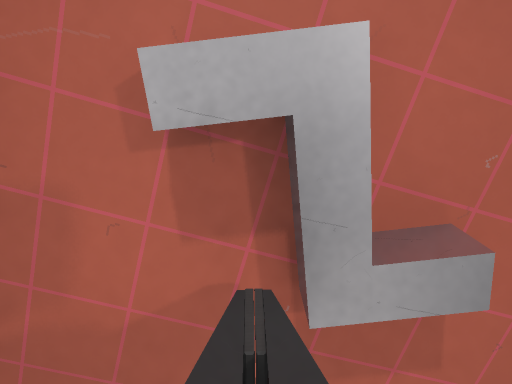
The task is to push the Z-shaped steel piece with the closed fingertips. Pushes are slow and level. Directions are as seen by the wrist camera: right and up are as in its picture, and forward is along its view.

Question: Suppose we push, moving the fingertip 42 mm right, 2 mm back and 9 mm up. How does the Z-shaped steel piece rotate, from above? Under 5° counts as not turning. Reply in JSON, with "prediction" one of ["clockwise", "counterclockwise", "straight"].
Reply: {"prediction": "counterclockwise"}
